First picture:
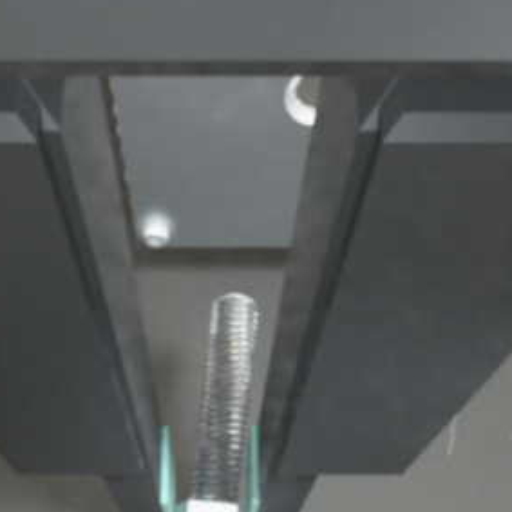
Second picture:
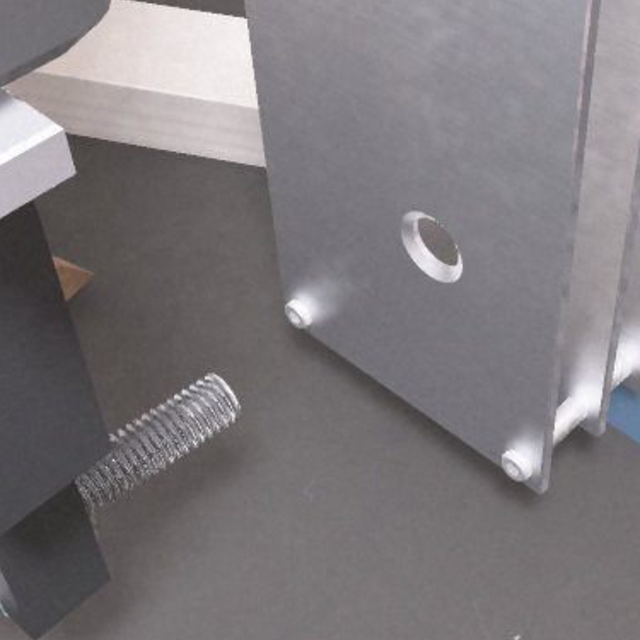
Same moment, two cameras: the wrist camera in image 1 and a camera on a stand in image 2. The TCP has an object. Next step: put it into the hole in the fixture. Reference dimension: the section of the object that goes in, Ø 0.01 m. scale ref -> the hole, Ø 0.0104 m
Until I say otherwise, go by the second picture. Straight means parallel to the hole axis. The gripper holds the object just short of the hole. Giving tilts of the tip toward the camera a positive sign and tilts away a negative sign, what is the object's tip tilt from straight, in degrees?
+4°

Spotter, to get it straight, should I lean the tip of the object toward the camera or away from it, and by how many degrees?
Away from the camera, 4°

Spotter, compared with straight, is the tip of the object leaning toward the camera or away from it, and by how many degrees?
Toward the camera, 4°

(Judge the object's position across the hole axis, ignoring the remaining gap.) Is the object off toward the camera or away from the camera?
away from the camera

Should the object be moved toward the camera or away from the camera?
toward the camera

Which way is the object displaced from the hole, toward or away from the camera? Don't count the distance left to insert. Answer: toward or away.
away

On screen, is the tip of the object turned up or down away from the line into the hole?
down

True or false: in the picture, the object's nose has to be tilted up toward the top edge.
True
